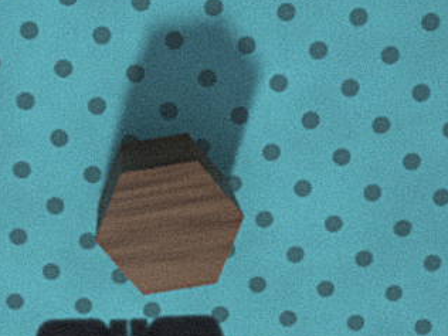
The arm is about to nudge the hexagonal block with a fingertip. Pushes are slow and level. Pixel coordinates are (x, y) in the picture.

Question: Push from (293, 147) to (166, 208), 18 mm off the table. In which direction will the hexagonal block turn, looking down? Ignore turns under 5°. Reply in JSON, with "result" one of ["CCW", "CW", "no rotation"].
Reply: {"result": "no rotation"}
